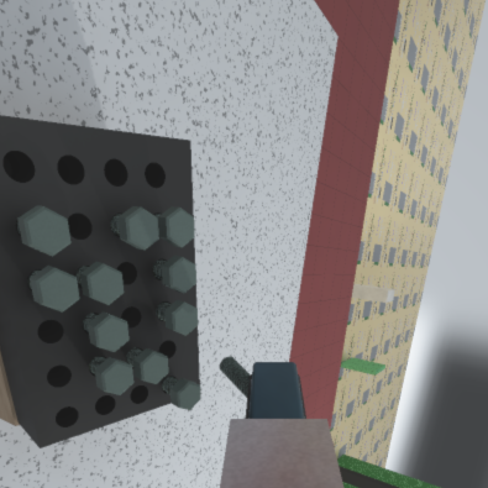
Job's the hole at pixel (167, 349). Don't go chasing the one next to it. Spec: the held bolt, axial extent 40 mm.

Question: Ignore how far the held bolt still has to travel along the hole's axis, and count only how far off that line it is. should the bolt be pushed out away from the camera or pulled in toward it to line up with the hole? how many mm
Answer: pulled in toward the camera, 10 mm
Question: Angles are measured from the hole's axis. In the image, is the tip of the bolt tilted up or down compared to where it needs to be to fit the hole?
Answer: up
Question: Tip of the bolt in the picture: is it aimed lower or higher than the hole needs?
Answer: higher
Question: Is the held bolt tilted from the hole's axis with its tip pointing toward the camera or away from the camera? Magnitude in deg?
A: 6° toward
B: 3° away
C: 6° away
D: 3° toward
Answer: A
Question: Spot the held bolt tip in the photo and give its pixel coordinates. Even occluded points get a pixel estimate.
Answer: (226,363)
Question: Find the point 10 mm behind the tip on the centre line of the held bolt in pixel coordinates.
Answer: (239,376)
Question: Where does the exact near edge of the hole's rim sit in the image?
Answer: (160,346)
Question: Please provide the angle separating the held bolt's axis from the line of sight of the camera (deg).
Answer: 52
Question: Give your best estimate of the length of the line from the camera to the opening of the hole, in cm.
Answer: 19.6 cm
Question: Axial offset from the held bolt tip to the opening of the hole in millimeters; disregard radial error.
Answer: 28 mm
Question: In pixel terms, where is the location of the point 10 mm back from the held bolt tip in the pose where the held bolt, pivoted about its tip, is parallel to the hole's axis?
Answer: (241,370)
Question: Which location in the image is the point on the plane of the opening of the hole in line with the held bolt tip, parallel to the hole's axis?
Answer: (188,346)
